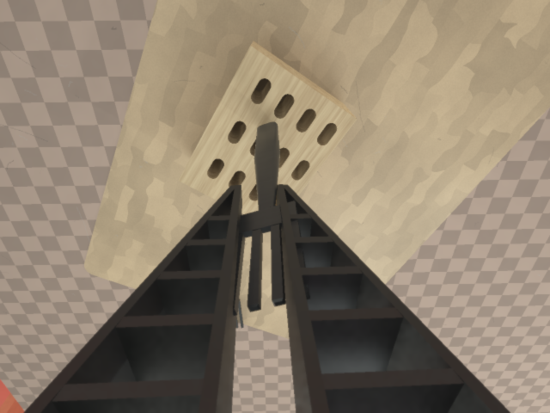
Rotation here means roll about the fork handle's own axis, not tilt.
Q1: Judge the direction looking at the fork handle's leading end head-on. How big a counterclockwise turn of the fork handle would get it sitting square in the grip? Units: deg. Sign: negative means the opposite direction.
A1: 17.1
